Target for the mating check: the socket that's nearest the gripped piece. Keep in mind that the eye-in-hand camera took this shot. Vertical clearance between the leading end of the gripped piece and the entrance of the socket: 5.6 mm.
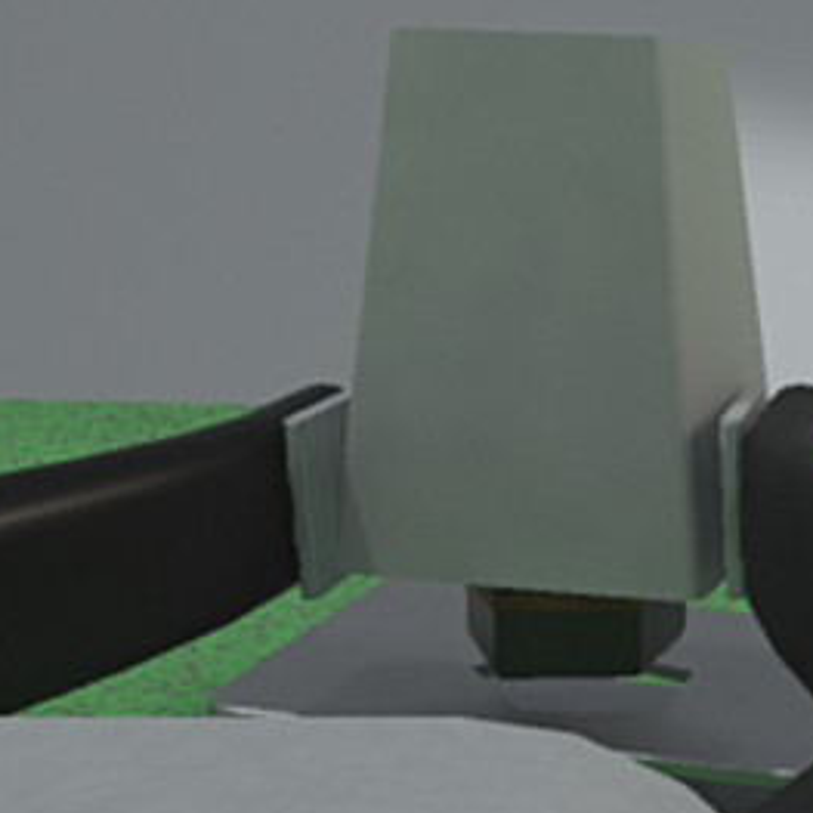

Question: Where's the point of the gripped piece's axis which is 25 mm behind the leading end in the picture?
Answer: (572, 416)

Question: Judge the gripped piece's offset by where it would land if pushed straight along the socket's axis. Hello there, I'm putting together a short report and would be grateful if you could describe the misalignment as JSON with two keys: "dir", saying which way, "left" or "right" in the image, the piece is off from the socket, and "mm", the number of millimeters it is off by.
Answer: {"dir": "left", "mm": 1.5}

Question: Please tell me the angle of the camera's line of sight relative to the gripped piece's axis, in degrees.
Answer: 72

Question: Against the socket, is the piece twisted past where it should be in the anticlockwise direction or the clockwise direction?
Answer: clockwise

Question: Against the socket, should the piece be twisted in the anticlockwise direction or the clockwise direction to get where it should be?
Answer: anticlockwise

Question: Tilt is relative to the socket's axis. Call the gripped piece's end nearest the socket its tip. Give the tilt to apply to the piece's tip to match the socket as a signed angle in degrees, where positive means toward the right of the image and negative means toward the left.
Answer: -5°

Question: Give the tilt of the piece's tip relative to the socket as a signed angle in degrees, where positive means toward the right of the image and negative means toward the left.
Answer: +5°

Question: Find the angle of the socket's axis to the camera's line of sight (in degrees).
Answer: 72

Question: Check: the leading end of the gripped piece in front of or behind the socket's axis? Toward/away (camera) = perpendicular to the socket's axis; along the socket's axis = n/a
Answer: in front

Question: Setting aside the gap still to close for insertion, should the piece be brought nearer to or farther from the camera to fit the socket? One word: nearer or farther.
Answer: farther

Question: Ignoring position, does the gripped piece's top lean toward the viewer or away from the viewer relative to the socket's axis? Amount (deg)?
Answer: 1° toward

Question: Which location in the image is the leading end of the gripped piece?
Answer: (575, 649)

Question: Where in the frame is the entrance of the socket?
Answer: (587, 680)

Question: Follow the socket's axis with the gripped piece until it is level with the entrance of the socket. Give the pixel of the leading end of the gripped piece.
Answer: (571, 700)

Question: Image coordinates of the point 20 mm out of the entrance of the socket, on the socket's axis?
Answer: (601, 504)

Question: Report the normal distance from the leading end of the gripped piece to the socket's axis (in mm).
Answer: 7.1
